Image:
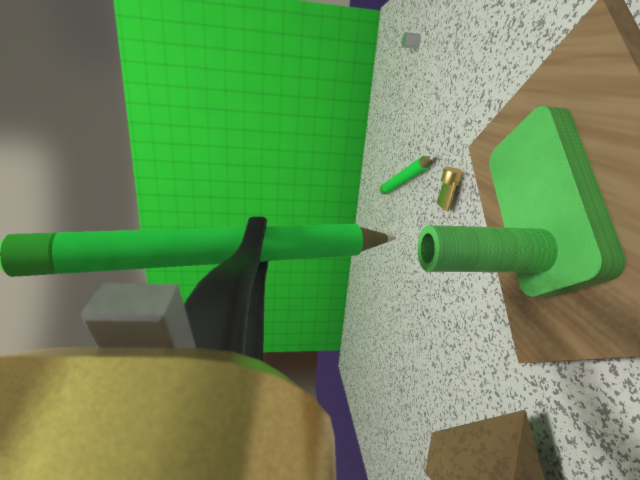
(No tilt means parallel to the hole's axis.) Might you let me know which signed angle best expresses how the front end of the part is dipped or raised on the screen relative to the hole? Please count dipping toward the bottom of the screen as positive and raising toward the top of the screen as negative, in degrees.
-4°
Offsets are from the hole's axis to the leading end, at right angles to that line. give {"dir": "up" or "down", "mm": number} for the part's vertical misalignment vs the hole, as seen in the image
{"dir": "up", "mm": 4.6}
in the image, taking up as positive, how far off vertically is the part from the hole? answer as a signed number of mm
+4.6 mm
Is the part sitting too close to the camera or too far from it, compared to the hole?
Too close
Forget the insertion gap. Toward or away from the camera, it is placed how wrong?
Too much toward the camera
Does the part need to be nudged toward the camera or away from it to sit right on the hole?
Away from it
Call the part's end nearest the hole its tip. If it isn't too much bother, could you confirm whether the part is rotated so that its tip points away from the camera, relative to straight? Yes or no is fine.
Yes
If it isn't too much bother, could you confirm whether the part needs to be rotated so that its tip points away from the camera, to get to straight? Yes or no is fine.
No
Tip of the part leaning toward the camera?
No
